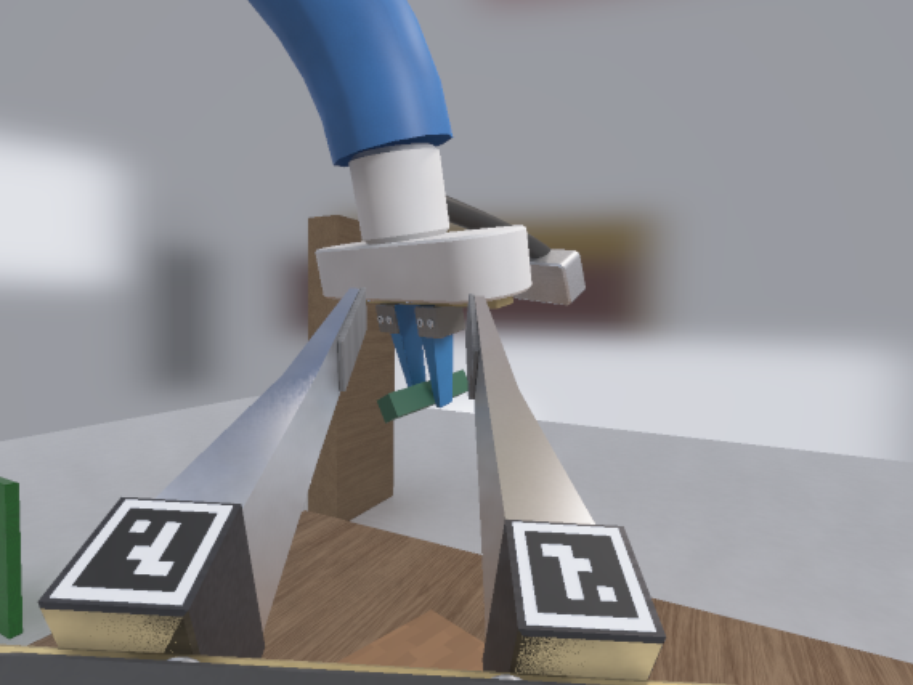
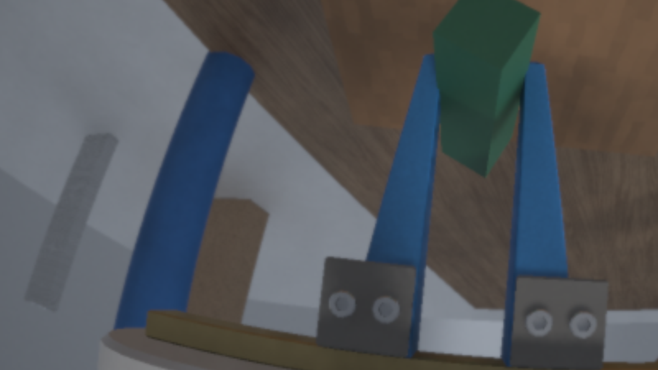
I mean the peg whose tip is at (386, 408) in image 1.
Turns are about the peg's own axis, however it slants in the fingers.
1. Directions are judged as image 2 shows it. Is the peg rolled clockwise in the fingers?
yes

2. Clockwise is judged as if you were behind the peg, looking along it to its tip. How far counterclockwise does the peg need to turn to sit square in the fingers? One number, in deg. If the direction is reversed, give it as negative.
28
